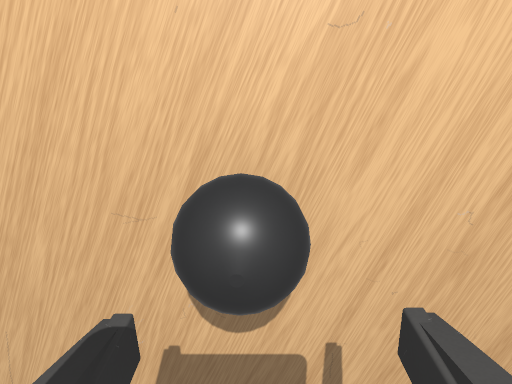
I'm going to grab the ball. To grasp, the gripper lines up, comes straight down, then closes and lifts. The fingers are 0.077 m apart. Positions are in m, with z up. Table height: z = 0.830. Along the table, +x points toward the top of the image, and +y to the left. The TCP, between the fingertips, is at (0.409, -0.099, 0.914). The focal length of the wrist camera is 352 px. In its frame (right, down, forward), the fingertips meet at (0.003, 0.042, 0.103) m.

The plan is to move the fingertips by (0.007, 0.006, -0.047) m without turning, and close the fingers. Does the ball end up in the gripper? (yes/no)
yes

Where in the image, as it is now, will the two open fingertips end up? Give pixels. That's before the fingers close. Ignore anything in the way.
(159, 242) and (345, 237)

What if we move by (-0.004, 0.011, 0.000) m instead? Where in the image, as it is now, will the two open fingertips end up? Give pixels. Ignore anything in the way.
(100, 346) and (358, 341)

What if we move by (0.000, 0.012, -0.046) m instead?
(145, 258) and (328, 253)

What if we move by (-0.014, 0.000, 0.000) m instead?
(143, 373) and (393, 369)

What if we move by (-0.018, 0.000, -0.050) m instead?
(179, 290) and (351, 286)

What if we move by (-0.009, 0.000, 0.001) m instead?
(139, 364) and (396, 359)

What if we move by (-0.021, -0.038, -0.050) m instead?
(263, 295) and (436, 291)
